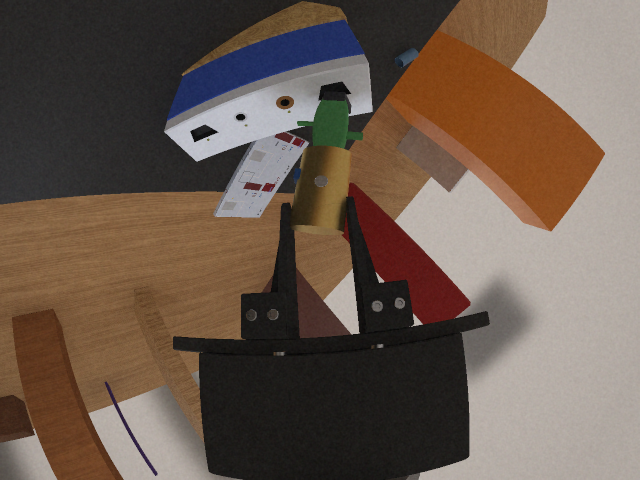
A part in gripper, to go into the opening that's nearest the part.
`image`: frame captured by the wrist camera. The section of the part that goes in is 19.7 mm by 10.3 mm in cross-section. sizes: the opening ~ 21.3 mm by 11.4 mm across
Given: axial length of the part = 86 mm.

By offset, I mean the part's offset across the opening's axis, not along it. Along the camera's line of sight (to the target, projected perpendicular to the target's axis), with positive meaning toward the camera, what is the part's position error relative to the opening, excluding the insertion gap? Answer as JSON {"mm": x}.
{"mm": -2.5}
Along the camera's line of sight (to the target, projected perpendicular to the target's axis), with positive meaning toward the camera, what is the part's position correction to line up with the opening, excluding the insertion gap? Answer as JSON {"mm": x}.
{"mm": 2.5}
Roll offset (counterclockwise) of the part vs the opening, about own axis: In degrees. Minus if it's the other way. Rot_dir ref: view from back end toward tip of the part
-7.9
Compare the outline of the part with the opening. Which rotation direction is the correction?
Counterclockwise
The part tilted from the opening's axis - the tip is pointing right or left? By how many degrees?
Right, 15.1 degrees
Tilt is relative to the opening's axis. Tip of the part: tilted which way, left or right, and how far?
15.1° to the right
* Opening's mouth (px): [333, 90]
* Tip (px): [335, 97]
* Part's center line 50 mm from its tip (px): [325, 162]
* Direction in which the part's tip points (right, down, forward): [0.13, -0.95, 0.27]
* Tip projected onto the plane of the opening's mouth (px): [334, 93]
